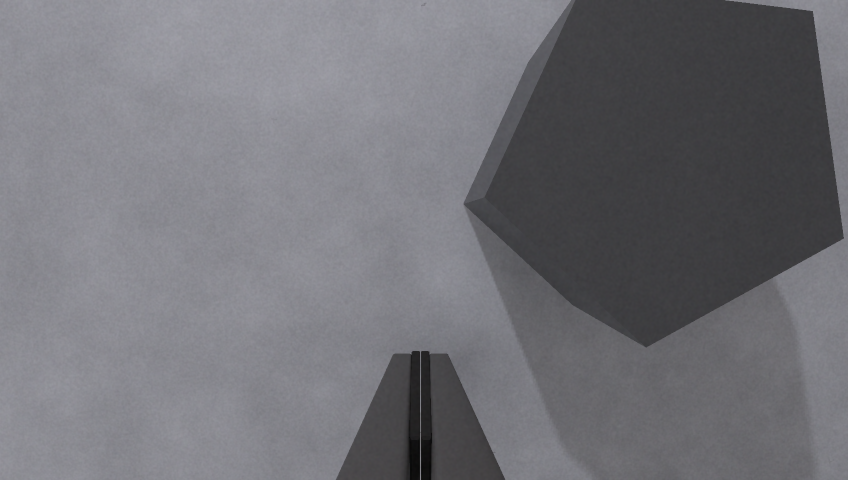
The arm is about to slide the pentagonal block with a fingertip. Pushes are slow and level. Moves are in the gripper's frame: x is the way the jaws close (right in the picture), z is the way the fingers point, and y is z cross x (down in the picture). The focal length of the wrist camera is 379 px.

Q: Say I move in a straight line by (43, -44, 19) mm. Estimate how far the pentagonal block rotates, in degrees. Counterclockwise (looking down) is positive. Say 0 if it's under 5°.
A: 0

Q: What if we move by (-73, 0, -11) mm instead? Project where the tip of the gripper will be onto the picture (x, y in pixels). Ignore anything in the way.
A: (137, 402)
